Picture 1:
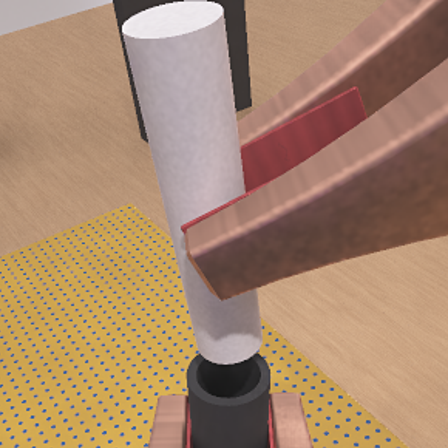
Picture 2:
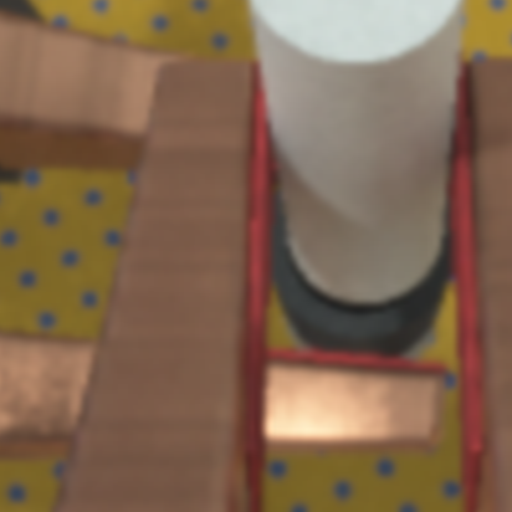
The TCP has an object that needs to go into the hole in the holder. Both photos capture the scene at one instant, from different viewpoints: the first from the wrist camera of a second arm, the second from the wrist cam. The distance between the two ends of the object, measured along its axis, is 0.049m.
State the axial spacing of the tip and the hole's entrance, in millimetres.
8 mm
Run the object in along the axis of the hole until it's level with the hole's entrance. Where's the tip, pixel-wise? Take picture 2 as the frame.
(365, 243)
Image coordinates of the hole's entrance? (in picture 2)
(361, 238)
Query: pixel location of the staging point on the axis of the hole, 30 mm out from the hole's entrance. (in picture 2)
(360, 163)
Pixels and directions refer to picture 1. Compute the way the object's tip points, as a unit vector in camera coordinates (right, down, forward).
[0.14, 0.67, 0.73]
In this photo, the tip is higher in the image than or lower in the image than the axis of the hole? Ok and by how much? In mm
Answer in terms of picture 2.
0 mm
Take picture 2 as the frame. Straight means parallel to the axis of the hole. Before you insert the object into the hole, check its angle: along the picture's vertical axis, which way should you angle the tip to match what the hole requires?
Up
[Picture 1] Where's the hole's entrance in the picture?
(228, 373)
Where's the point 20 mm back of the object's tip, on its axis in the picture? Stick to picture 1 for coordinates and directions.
(211, 240)
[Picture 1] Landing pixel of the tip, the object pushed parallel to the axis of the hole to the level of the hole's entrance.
(230, 372)
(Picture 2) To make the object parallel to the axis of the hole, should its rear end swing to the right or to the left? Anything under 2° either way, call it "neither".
neither
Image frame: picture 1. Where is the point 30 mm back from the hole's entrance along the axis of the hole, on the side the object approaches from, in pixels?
(225, 226)
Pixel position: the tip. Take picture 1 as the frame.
(229, 339)
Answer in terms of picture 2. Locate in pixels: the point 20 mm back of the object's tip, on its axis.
(362, 140)
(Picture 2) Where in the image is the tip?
(365, 227)
